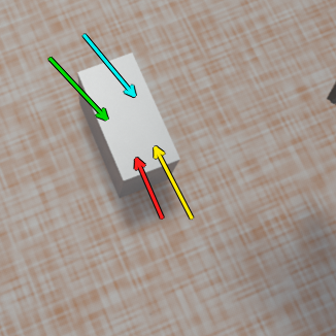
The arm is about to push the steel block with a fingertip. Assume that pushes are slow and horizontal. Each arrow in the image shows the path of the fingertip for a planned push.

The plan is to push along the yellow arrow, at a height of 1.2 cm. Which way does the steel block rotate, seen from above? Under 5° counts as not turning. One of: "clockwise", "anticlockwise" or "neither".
anticlockwise
